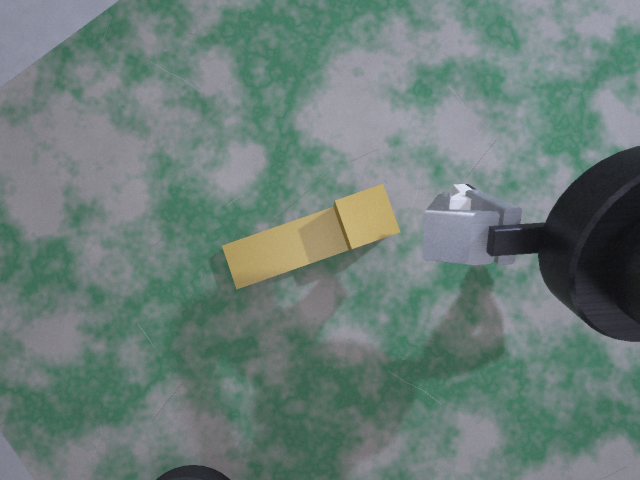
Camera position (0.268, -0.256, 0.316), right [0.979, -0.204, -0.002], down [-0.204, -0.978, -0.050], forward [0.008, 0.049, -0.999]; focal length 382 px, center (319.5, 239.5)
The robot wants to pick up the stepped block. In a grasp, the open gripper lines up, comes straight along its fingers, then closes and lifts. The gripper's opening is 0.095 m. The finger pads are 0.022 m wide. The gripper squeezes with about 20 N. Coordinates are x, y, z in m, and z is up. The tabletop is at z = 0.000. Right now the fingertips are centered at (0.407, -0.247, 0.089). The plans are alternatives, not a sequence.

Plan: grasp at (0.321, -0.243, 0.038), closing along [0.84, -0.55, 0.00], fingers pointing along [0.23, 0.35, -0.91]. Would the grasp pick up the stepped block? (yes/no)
yes

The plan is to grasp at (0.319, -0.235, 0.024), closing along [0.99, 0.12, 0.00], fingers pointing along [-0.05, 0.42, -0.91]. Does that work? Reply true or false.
true

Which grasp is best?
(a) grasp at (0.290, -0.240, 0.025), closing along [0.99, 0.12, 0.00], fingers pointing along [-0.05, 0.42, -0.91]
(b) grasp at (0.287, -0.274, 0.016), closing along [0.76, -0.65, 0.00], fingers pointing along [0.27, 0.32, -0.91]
(a)

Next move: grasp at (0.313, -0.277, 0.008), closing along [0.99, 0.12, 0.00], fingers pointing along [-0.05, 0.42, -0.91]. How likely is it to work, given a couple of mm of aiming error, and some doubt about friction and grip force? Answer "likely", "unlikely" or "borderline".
unlikely

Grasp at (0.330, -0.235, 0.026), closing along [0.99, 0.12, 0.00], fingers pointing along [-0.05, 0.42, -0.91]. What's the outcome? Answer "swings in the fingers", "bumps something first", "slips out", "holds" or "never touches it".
holds

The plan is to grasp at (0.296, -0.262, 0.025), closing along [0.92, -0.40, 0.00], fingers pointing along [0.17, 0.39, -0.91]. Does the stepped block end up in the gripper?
No.

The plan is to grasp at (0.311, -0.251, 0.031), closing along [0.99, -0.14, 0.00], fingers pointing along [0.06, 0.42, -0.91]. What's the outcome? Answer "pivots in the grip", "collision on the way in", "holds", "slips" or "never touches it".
holds
